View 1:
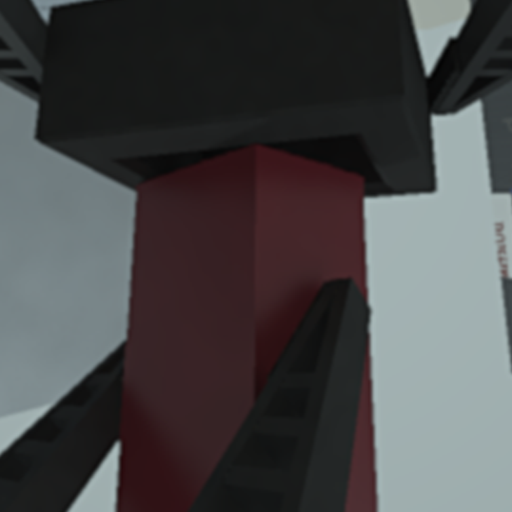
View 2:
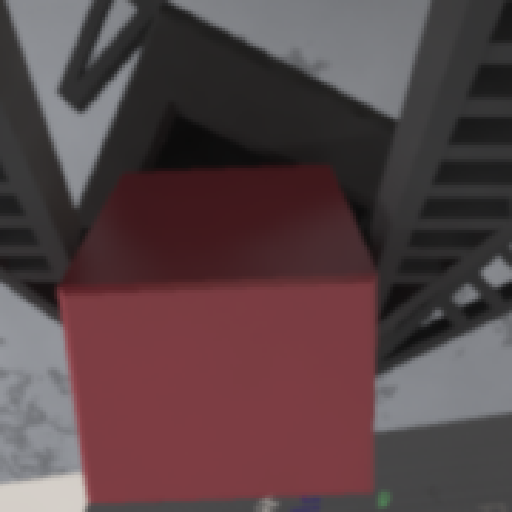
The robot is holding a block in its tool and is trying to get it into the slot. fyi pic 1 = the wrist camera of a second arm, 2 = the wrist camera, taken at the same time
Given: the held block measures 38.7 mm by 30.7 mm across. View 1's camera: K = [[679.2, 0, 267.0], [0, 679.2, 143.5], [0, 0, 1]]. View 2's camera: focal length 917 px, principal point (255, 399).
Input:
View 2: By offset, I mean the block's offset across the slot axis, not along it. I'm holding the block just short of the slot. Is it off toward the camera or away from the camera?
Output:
It's off toward the camera.

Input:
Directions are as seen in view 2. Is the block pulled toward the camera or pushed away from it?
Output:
pulled

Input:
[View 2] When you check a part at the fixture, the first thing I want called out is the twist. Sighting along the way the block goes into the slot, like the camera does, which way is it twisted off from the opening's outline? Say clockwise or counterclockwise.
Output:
counterclockwise

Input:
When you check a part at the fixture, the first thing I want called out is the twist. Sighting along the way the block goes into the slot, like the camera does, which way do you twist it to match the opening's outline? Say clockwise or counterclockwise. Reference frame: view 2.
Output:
clockwise

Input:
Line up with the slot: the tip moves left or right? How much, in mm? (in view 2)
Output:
2.7 mm right

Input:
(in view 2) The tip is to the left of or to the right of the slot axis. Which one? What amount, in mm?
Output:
2.7 mm left

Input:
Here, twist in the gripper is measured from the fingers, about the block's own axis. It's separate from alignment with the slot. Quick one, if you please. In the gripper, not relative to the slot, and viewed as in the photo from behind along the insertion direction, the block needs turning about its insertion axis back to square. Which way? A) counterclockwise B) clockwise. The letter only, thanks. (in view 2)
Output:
B

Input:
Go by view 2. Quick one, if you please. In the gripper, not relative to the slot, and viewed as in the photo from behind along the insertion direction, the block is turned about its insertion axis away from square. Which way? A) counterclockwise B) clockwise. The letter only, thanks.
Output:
A

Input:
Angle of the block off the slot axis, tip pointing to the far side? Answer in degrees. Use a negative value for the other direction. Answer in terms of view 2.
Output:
0
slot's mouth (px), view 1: (263, 176)
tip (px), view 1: (247, 177)
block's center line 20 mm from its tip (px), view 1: (246, 271)
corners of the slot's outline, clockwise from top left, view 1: (123, 161), (351, 137), (384, 190), (200, 205)
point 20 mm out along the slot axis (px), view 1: (263, 270)
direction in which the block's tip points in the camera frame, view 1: [0.00, -0.95, 0.32]
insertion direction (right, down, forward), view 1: [0.00, -0.95, 0.32]
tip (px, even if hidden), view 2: (230, 247)
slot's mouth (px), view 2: (244, 258)
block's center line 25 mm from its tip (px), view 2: (228, 287)
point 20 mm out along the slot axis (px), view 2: (244, 291)
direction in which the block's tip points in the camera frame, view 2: [-0.01, -0.43, 0.90]
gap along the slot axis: 0.1 mm
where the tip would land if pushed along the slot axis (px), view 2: (230, 247)
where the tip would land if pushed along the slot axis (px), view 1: (247, 177)
